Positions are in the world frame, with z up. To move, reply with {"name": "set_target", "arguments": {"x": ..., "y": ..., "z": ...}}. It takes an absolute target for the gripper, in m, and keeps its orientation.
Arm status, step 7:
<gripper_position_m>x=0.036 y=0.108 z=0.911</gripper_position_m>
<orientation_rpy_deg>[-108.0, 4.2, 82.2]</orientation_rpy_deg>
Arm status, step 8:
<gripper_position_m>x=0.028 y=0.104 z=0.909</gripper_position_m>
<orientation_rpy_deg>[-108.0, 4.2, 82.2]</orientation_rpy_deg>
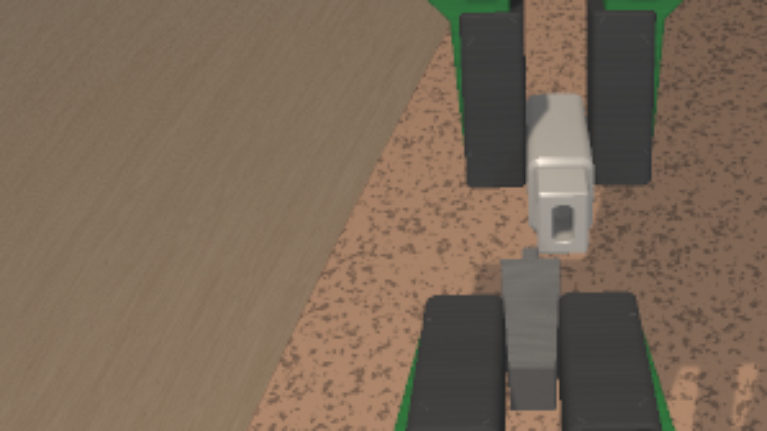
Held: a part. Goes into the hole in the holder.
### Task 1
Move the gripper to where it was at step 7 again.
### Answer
{"name": "set_target", "arguments": {"x": 0.036, "y": 0.108, "z": 0.911}}
